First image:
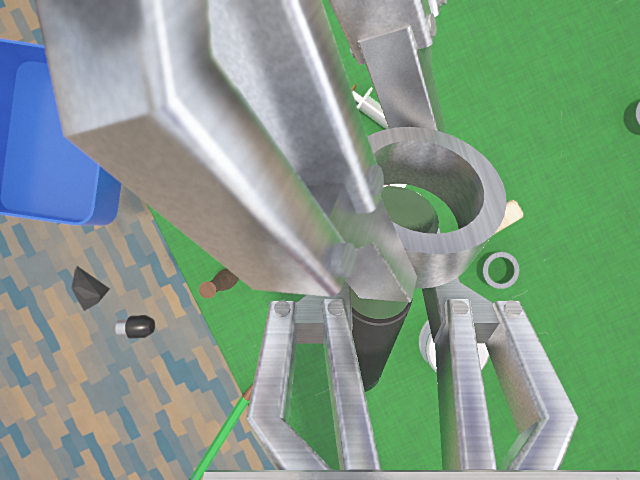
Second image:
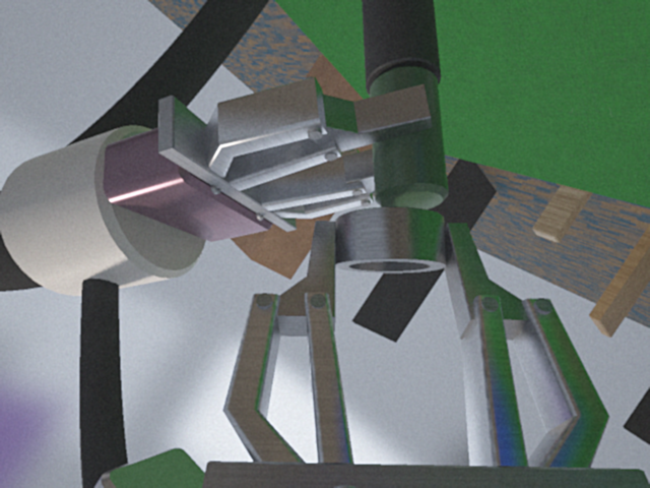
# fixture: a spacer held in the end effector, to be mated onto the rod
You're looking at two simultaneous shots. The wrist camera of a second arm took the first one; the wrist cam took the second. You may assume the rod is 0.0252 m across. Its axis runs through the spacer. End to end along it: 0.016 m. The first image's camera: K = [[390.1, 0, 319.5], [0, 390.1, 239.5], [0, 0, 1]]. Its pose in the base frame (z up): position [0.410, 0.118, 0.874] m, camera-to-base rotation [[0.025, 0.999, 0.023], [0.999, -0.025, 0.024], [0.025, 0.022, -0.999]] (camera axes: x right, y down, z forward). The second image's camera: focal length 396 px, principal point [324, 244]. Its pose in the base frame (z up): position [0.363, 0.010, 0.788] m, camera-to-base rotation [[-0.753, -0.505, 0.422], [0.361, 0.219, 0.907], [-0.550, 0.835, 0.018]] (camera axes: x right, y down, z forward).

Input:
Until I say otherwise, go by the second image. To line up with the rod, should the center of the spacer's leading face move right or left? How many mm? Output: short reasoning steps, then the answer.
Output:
Leading end at [388, 220], rod at [411, 202]
Gap along the axis ≈ 5.5 mm
Pushed straight on, it lands at [387, 206]
Its miss has a component of 23.9 px left
Scale that way ≈ 2.89 px/mm
Offset = 23.9 / 2.89 = 8.3 mm
So: Right, 8.3 mm
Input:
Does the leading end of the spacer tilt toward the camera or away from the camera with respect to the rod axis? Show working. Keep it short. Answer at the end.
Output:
Leading end at [388, 220]
10 mm back along its center line: [388, 248]
If it were straight, that would be at [389, 248]
The difference has a component of 0.4 px away from the camera
At about 0.65 px/mm, that's 0.4 / 0.65 = 0.6 mm
Its tail end leans asin(0.6 / 10) = 3° that way, so its leading end points toward the camera
So: Toward
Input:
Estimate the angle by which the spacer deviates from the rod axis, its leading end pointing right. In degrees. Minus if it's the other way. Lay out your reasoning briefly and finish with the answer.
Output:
Leading end at [388, 220]
10 mm back along its center line: [388, 248]
If it were straight, that would be at [389, 248]
The difference has a component of 1.3 px left
At about 2.9 px/mm, that's 1.3 / 2.9 = 0.4 mm
Its tail end leans asin(0.4 / 10) = 2° that way, so its leading end points right
So: +2
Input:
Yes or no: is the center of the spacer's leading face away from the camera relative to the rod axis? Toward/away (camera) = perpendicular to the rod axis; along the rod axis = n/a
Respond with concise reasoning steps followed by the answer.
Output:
The second image: leading end at [388, 220], rod at [411, 202]
The first image: leading end at [406, 224], rod at [396, 212]
Let g be the gap along the axis, d the offset away from the second image's camera, and s the offset to the right in the second image
s ≈ -8.3 mm
In the second image it looks 5.7 mm out along the axis: 0.94 g + 0.33 d + 0.01 s = 5.7
In the first image it looks 3.2 mm across the axis (right is positive): 0.99 d - 0.17 s = 3.2
Solving: g = 5.5 mm, d = 1.8 mm
So: Yes
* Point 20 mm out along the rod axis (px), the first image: [409, 160]
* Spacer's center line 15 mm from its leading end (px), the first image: [421, 187]
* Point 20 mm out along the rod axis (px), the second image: [415, 258]
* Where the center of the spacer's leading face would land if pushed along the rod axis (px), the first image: [402, 236]
